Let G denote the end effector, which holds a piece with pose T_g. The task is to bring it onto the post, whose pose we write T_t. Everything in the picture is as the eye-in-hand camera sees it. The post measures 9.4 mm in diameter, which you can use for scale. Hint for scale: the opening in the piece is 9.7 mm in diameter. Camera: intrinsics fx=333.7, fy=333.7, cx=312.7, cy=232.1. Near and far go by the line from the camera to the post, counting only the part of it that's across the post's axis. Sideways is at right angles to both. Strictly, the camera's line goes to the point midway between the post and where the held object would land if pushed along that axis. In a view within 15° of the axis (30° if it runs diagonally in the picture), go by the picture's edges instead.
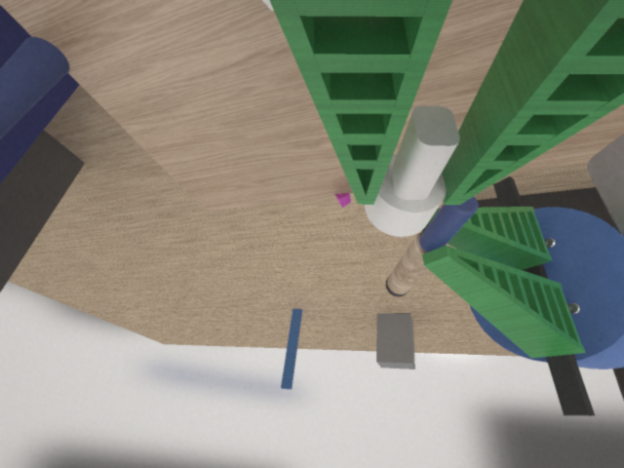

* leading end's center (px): [397, 208]
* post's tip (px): [464, 200]
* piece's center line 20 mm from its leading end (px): [416, 166]
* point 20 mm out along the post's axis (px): [497, 159]
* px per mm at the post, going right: 3.3

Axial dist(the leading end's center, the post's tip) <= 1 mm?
yes
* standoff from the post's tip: 0.3 mm
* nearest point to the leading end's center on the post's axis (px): [464, 200]
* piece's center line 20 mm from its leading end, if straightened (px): [416, 167]
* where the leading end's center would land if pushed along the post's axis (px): [396, 209]

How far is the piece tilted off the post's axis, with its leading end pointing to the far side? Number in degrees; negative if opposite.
-1

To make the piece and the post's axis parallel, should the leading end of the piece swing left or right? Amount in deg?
1° left

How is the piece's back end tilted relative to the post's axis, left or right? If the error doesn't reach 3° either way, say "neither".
neither

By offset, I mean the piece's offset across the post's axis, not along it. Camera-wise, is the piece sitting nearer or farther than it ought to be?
nearer

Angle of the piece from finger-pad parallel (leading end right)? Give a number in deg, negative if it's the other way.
-1
